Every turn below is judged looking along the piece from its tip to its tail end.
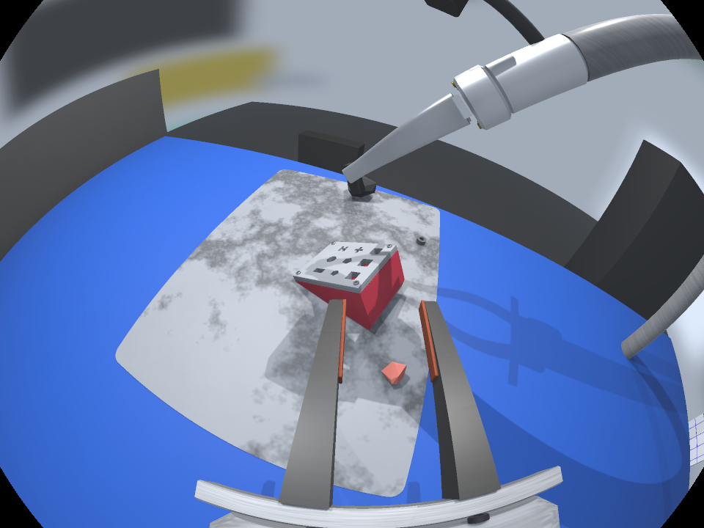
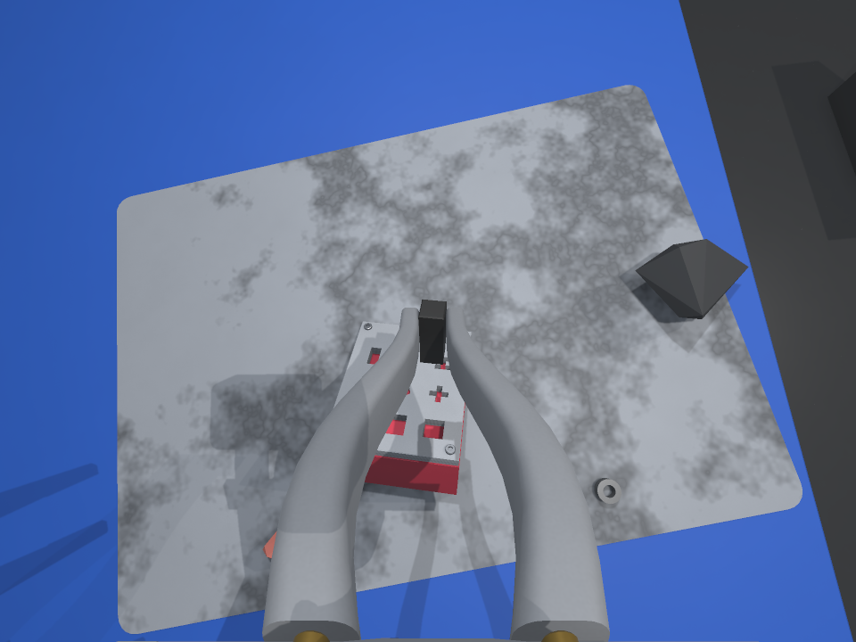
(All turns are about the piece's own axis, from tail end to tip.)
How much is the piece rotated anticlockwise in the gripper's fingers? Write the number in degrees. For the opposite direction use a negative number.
8
